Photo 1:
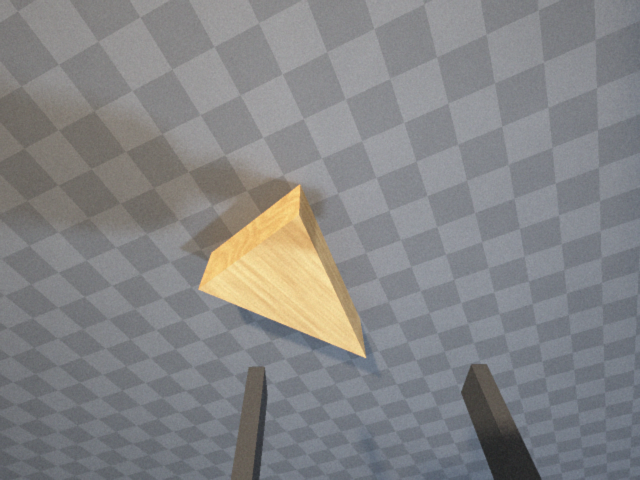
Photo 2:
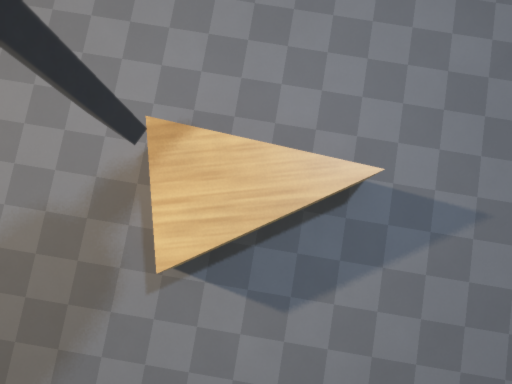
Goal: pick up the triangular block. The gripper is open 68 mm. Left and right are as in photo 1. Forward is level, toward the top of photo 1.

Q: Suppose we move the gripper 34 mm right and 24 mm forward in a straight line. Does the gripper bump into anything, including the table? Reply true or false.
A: false
